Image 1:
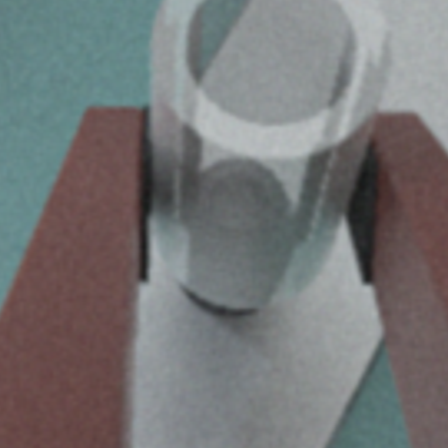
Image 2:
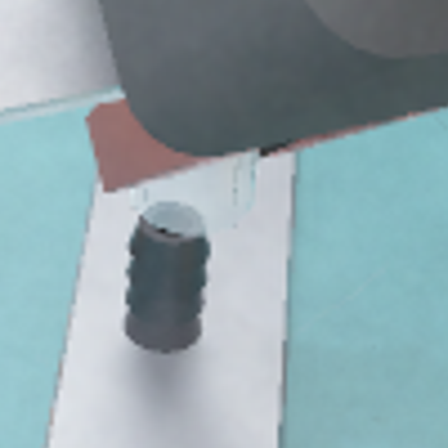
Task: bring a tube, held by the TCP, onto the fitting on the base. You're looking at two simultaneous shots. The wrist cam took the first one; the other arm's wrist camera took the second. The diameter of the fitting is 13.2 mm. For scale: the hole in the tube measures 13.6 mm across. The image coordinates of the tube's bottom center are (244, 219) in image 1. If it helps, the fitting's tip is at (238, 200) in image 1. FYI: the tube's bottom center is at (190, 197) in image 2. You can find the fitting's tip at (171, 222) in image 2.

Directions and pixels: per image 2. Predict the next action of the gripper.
Shift the tube 2.6 mm left and 4.8 mm to the far side. Then push it straight on.
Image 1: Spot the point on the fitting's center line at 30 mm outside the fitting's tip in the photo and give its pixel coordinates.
(255, 85)
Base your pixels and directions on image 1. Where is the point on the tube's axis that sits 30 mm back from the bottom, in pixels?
(263, 98)
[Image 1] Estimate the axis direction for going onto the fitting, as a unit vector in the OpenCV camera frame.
[-0.02, 0.45, 0.89]
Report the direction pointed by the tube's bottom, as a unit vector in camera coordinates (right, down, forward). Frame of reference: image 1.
[-0.02, 0.45, 0.89]
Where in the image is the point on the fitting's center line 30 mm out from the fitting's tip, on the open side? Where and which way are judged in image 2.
(185, 65)
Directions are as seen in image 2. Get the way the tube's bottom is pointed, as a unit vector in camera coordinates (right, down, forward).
[-0.04, 0.77, 0.64]
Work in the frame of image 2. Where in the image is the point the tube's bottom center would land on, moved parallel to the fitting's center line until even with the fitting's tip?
(186, 243)
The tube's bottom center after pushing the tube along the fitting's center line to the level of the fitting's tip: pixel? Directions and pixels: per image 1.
(239, 248)
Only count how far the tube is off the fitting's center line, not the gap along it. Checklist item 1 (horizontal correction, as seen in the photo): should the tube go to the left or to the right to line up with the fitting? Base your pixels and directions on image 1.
Left
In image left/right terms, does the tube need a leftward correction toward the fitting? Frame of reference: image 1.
Yes
